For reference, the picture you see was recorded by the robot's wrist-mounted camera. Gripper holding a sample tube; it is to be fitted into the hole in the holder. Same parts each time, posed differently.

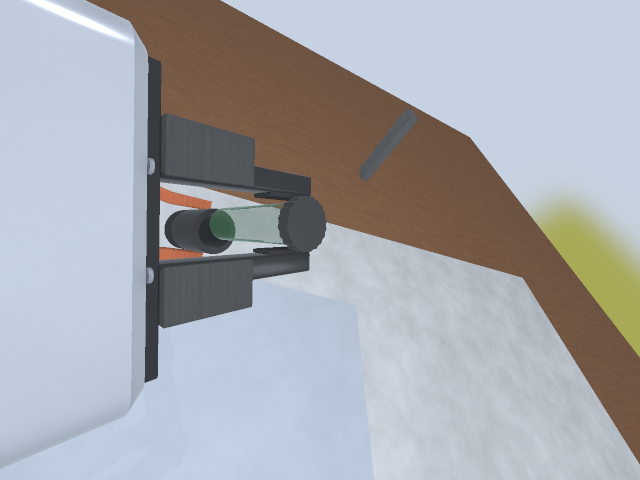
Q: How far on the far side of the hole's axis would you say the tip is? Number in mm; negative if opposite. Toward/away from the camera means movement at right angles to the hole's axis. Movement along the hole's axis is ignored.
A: +1

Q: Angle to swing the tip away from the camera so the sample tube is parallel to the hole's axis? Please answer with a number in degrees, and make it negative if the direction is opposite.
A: -1

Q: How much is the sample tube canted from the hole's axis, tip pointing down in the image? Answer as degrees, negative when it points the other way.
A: +1
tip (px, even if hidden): (224, 224)
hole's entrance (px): (215, 231)
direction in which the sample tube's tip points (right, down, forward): [-0.72, -0.01, 0.69]
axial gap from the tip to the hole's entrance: 10 mm

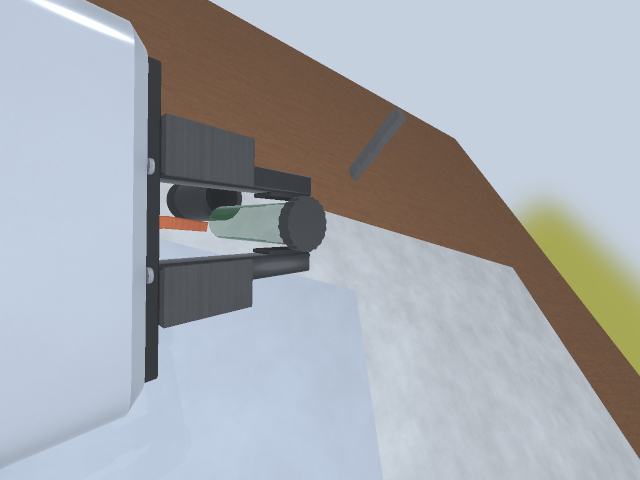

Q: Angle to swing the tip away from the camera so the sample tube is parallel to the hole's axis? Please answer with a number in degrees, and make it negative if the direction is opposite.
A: -2

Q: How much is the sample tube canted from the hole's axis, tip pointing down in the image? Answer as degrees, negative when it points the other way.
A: -1
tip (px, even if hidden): (223, 222)
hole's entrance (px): (222, 197)
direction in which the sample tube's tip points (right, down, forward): [-0.73, -0.02, 0.68]
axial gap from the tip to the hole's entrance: 1 mm

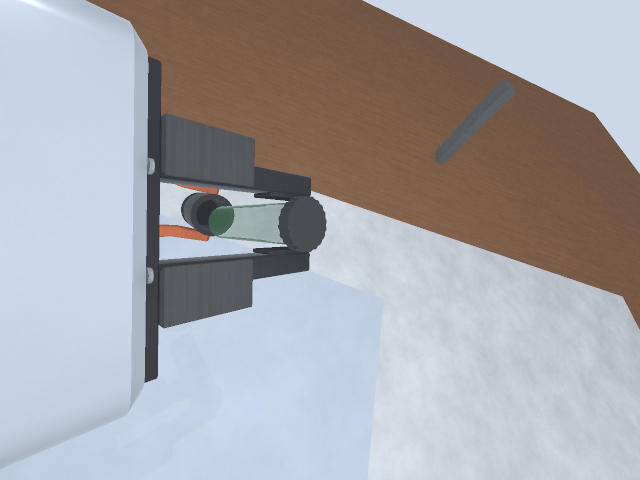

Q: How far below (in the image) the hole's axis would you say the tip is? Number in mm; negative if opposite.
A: +3

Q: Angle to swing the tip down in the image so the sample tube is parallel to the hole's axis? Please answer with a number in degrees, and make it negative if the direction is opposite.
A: -5

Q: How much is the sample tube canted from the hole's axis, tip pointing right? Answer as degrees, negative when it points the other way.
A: -15
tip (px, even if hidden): (223, 222)
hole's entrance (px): (213, 215)
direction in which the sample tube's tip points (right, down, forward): [-0.73, -0.02, 0.68]

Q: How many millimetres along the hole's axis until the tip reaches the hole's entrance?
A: Hard to tell when looking along the axis: probably 18 to 42 mm. A look from the side would help.

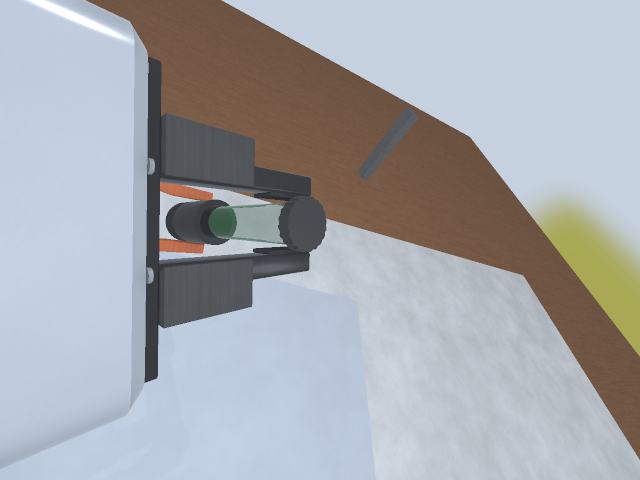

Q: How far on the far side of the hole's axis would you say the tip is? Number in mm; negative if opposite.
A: 0

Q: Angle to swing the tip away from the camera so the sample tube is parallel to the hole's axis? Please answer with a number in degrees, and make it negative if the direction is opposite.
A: 0

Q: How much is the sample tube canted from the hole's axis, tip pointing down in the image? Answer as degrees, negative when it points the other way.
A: 0
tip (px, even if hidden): (223, 222)
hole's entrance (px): (216, 222)
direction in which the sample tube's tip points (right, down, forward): [-0.73, -0.02, 0.68]
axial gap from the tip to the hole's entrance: 9 mm

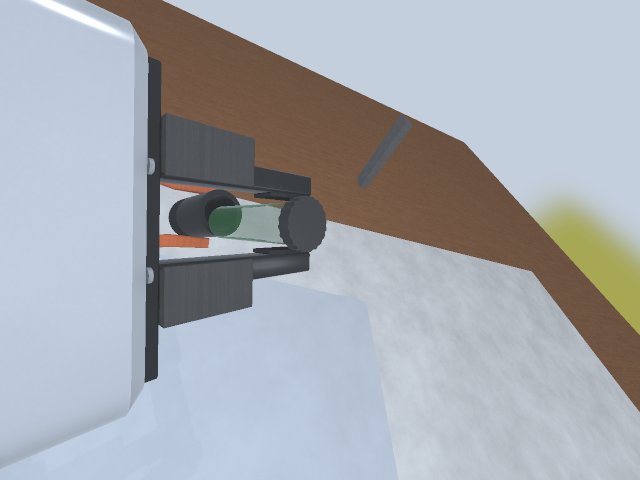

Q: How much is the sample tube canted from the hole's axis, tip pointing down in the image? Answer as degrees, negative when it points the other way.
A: -4
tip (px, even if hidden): (223, 222)
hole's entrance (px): (221, 212)
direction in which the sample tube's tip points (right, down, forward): [-0.73, -0.02, 0.68]
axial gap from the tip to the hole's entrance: 1 mm

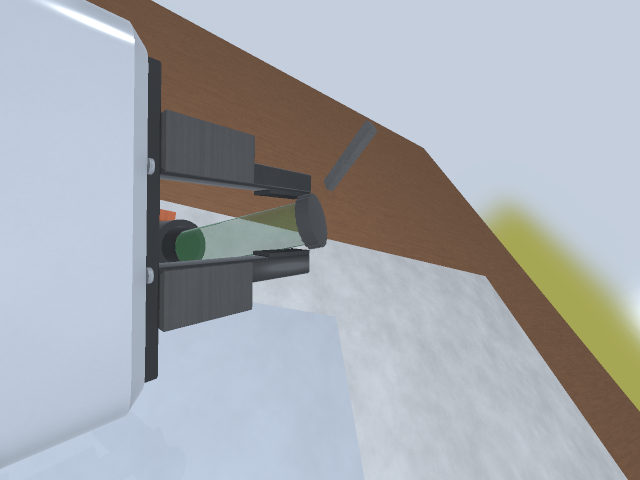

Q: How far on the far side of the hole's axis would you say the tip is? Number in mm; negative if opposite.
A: -1

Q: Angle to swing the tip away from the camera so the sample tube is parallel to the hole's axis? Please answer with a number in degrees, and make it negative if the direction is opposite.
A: +17

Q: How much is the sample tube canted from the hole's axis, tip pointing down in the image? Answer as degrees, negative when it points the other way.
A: +10
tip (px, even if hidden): (189, 249)
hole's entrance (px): (182, 245)
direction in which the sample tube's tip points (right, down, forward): [-0.93, 0.20, 0.31]
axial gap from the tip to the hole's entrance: 10 mm
